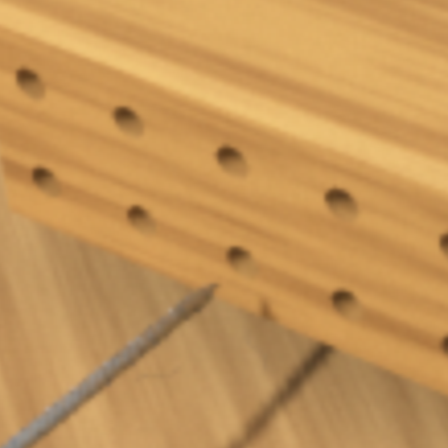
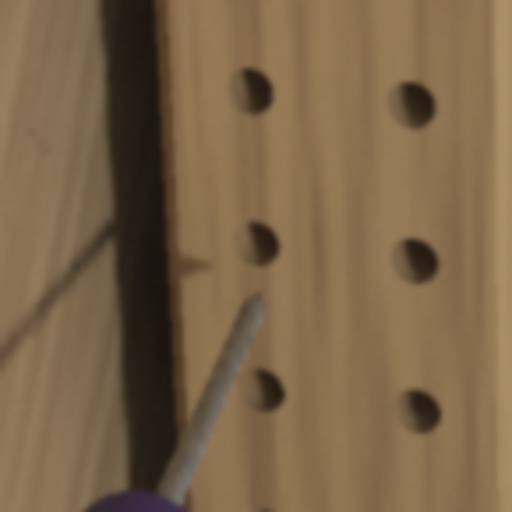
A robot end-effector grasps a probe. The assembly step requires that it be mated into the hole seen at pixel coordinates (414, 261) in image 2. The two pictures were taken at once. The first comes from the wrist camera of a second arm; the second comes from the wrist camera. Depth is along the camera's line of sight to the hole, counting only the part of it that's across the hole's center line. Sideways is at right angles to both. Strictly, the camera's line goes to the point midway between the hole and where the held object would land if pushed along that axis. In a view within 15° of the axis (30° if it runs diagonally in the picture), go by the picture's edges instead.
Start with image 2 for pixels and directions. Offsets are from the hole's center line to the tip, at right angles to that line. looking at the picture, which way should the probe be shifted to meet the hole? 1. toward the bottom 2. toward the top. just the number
2
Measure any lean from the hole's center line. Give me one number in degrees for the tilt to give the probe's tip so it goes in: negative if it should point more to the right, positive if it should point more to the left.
-7°
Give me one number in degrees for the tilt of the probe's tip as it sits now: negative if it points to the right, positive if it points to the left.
+7°
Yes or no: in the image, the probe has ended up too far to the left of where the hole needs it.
Yes
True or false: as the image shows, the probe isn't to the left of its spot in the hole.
False
